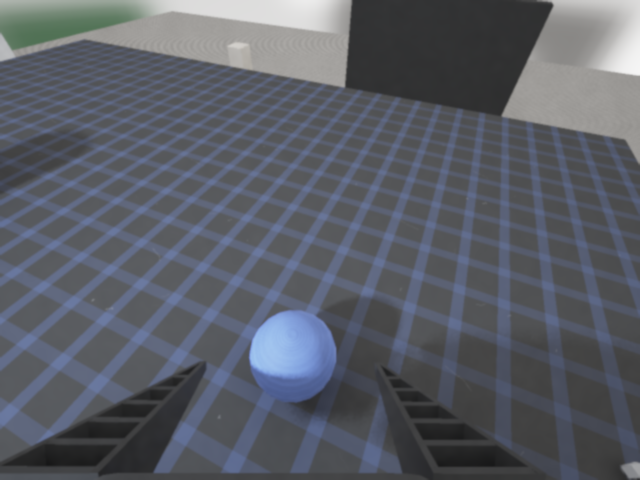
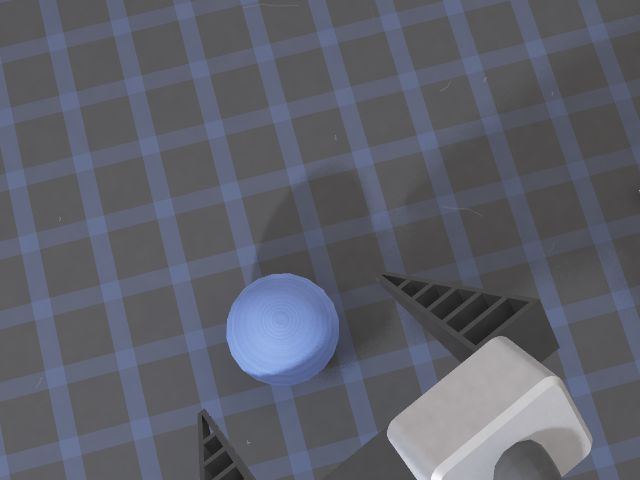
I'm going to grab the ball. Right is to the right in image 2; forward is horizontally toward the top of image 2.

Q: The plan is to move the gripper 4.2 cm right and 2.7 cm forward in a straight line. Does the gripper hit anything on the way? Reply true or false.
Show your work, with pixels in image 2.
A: Path of the gripper's tip: (292, 344) to (395, 277)
Height above the table: 2.6 cm to 2.6 cm
After 2.3 cm, a finger hits the ball at (254, 375).
Answer: true
